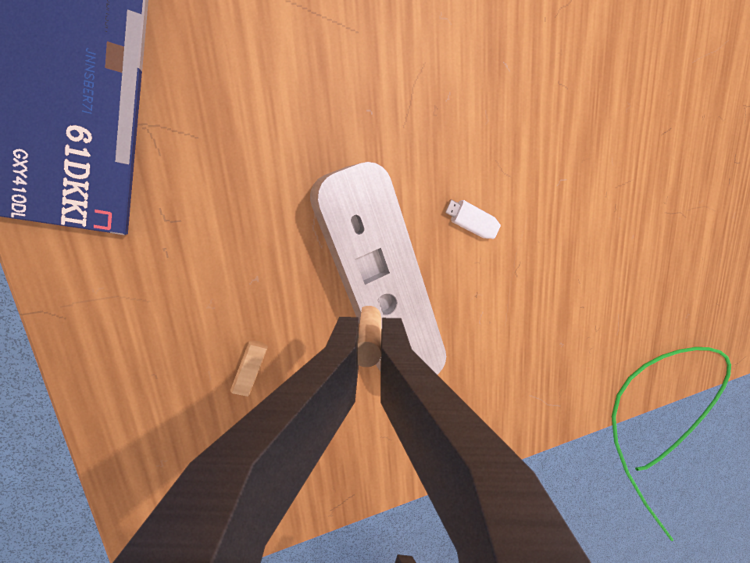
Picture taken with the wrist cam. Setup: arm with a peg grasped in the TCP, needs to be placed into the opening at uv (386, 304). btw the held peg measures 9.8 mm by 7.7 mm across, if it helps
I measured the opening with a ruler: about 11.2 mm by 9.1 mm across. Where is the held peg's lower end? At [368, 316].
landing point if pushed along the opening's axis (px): [345, 293]
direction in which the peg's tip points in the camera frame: [0.01, -0.37, 0.93]
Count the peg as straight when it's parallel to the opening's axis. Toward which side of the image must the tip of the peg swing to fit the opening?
Left
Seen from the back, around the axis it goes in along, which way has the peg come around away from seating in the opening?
Clockwise
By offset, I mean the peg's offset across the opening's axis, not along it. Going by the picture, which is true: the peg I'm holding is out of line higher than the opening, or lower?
higher
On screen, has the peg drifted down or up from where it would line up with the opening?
Up
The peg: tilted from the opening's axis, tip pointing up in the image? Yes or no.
yes
